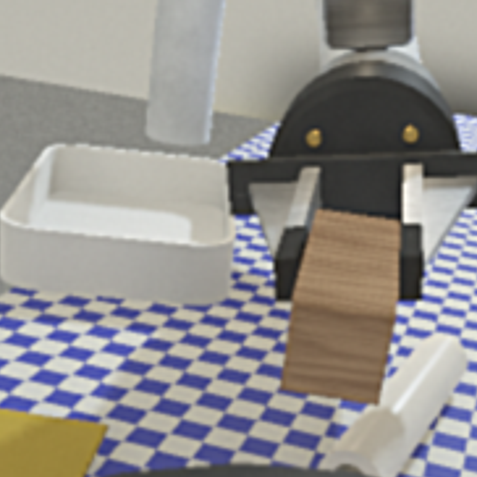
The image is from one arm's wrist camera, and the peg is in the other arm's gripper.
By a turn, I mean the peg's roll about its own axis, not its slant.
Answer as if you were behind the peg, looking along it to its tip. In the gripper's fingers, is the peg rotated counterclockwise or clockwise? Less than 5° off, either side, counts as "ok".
counterclockwise
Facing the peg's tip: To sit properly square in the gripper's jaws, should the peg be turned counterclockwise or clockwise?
counterclockwise
